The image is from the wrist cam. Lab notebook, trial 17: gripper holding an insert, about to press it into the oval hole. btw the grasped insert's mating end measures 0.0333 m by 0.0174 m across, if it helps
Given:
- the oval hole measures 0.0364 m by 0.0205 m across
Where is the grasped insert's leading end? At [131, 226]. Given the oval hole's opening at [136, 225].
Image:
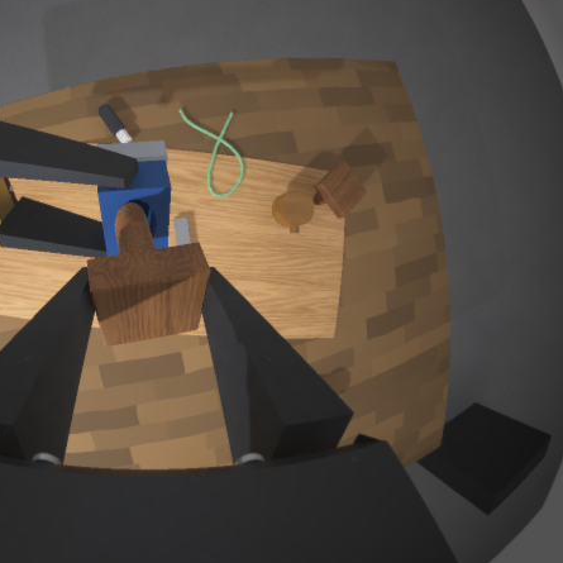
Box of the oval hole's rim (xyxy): [117, 201, 154, 246]
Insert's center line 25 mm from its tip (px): [139, 261]
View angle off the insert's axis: 44°
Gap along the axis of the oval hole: 3.3 mm
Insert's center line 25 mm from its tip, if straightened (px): [134, 264]
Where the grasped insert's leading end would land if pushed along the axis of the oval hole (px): [130, 222]

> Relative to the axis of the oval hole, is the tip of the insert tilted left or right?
Left

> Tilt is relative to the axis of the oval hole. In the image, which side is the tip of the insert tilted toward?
Left

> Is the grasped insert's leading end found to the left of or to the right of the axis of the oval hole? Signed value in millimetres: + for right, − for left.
-2.8

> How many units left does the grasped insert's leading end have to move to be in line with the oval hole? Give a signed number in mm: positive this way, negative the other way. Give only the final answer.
-2.8

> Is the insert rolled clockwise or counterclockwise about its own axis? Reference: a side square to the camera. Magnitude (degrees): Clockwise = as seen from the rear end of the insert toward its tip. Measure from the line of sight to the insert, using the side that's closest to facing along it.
7° clockwise

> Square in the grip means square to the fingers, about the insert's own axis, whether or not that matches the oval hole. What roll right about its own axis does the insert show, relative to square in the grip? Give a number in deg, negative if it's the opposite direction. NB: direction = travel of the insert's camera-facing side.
-1
